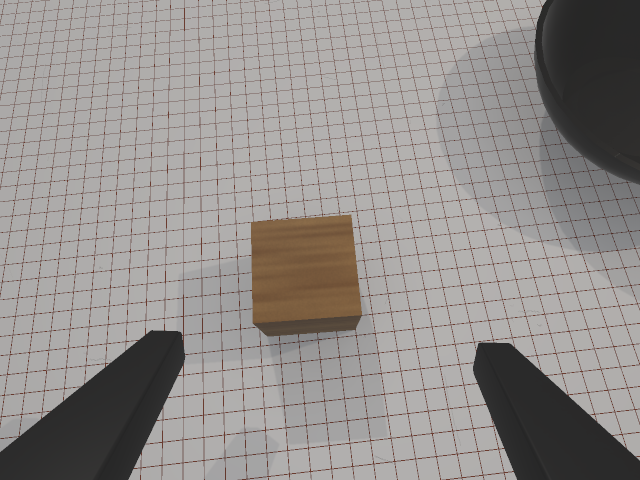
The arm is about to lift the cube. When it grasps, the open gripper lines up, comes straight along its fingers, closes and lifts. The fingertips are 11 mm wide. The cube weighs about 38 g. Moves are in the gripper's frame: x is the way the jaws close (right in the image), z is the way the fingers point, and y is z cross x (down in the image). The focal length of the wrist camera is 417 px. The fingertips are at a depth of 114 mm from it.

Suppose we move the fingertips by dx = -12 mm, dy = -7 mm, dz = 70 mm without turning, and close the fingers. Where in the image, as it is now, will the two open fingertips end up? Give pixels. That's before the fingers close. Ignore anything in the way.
[207, 222] and [398, 227]

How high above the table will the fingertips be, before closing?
30 mm

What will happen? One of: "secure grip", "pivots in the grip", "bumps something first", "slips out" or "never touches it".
secure grip

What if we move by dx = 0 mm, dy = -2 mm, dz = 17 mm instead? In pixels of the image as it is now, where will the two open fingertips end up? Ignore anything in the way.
[201, 303] and [459, 312]

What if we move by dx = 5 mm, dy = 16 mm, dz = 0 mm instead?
[207, 390] and [482, 401]

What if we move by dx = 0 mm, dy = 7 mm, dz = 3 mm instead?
[189, 359] and [468, 370]

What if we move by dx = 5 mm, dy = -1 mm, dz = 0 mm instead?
[200, 342] and [494, 353]
